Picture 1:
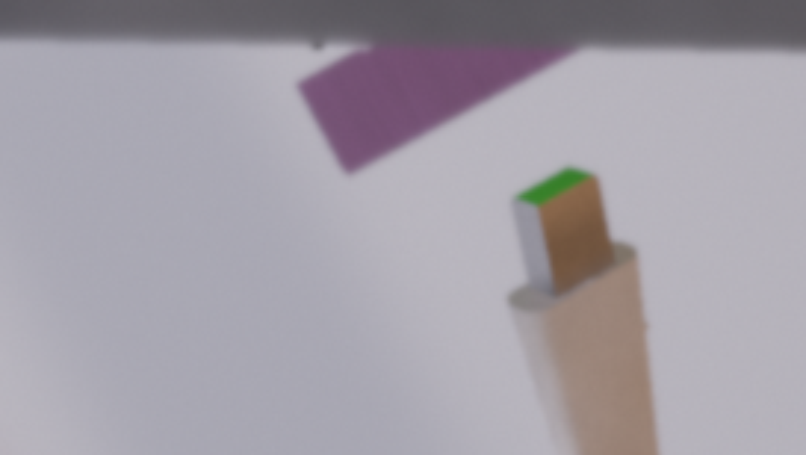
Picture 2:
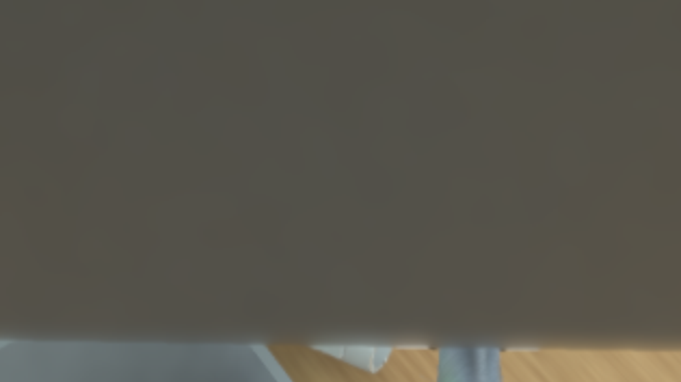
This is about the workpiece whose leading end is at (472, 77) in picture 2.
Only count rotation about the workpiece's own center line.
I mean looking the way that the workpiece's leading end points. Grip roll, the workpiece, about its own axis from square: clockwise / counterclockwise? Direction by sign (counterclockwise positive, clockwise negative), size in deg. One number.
-30

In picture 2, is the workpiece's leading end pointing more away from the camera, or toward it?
away

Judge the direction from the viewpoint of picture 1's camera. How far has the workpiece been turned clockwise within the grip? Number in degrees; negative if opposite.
-30

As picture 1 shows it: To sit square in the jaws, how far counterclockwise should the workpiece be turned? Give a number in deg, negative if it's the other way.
-30
